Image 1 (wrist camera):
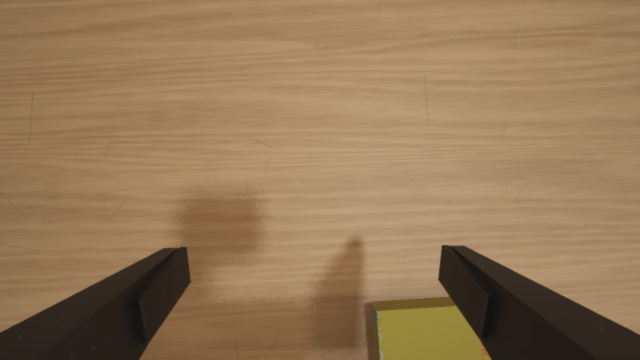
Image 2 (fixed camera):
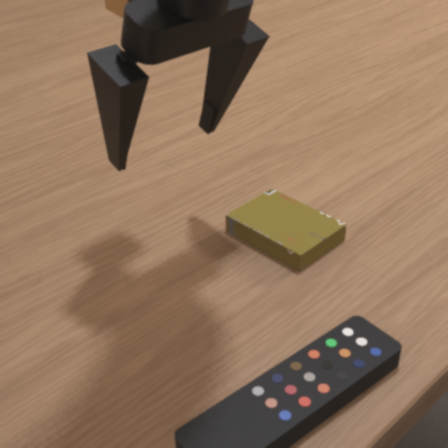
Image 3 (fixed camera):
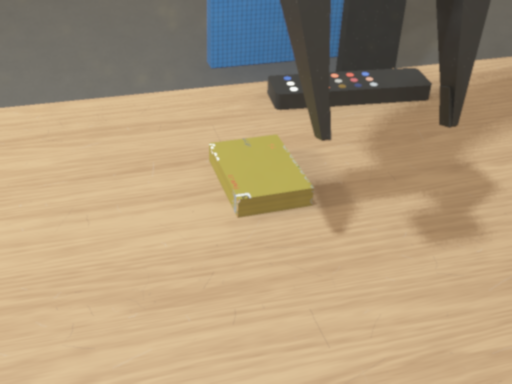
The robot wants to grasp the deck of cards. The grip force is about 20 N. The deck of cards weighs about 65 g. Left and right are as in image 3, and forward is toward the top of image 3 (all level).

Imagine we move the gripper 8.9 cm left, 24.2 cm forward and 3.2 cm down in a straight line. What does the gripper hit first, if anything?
Nothing
